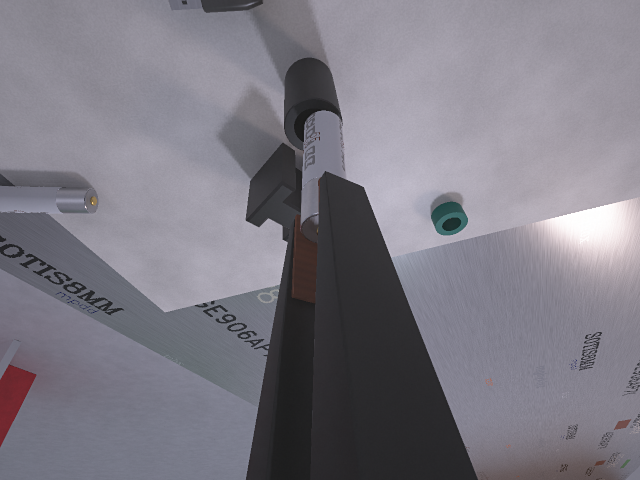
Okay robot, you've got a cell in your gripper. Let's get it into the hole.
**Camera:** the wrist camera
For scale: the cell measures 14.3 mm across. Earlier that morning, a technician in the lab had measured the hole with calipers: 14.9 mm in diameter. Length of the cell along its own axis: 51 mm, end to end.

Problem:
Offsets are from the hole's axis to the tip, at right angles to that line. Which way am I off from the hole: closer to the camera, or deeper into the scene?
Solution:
Closer to the camera.

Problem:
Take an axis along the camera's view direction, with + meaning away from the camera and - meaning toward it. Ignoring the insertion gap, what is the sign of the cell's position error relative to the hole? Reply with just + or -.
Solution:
-

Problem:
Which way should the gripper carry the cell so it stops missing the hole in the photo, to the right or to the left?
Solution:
It should carry it to the left.

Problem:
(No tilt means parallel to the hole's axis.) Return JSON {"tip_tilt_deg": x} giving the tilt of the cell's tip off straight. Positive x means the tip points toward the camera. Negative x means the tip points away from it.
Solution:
{"tip_tilt_deg": 5}

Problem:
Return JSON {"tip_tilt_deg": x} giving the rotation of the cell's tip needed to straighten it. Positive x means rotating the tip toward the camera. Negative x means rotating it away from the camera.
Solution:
{"tip_tilt_deg": -5}

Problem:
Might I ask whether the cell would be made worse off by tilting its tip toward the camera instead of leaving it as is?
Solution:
Yes

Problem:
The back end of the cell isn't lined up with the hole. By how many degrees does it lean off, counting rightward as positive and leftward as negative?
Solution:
-4°
